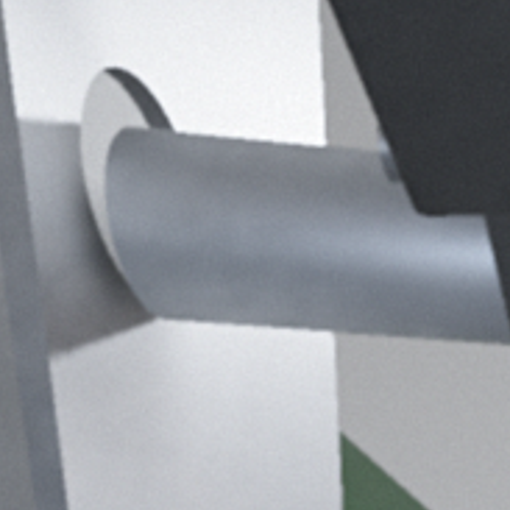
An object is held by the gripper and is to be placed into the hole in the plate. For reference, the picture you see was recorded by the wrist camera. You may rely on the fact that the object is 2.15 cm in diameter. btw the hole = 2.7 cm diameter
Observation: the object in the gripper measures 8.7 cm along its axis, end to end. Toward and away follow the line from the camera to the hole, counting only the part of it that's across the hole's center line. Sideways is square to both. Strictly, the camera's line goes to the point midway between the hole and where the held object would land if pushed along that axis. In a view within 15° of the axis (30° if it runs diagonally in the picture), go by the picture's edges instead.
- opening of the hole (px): x=149, y=197
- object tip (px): x=154, y=228
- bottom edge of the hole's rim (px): x=173, y=311
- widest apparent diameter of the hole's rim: 252 px
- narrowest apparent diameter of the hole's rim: 105 px
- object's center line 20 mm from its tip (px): x=319, y=242
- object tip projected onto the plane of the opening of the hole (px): x=140, y=227
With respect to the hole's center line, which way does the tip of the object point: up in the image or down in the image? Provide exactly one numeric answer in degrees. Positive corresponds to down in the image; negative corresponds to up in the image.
-1
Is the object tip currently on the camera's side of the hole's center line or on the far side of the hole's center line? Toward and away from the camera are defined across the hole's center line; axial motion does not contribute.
camera's side
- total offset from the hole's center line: 5 mm
